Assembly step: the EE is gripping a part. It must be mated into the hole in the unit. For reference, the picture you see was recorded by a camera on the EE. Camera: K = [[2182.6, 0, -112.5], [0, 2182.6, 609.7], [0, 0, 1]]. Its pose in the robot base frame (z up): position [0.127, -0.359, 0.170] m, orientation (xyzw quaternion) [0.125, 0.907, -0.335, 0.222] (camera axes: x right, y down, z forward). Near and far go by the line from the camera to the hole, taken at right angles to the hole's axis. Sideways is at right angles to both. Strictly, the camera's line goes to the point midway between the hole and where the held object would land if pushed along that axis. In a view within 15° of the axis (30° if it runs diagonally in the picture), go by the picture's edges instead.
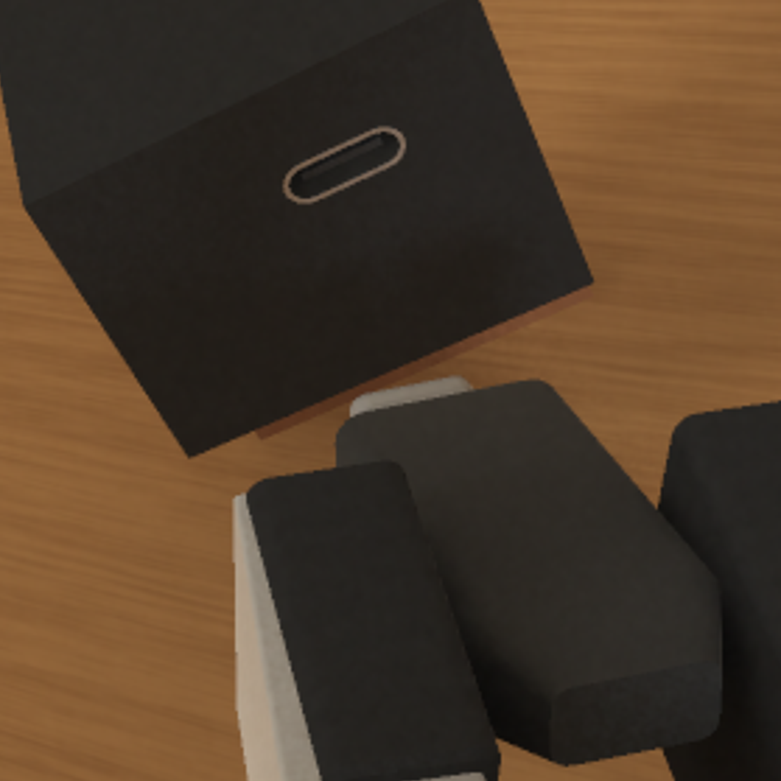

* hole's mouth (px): (344, 165)
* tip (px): (409, 399)
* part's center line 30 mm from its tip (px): (581, 638)
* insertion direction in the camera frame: [-0.08, -0.74, 0.66]
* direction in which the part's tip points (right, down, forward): [-0.12, -0.52, 0.84]
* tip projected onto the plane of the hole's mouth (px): (313, 123)
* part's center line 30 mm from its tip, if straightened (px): (531, 752)
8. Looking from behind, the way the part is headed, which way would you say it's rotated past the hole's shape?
Clockwise.
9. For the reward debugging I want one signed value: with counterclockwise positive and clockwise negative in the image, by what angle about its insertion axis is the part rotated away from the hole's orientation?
-22°
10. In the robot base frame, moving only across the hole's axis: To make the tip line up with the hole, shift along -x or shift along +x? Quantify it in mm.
-x, 0.7 mm
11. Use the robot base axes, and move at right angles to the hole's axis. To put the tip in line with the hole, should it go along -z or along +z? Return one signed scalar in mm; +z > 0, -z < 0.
-5.0
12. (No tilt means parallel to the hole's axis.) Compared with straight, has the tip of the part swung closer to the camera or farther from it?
farther
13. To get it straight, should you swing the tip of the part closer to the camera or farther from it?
closer
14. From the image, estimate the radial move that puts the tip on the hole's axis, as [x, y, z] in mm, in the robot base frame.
[-0.7, 0.0, -5.0]
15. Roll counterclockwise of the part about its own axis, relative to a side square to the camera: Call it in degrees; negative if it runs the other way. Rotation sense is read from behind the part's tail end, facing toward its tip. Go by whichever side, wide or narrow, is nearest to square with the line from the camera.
-29
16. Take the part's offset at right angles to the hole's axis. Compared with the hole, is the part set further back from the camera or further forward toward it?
Further forward
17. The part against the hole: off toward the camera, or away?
toward the camera
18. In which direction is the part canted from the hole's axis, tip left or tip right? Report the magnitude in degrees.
left, 9°
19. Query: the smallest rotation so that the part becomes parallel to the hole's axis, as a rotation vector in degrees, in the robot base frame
[-13, 0, -10]
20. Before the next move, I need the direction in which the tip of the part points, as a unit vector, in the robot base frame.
[0.17, -0.96, -0.23]
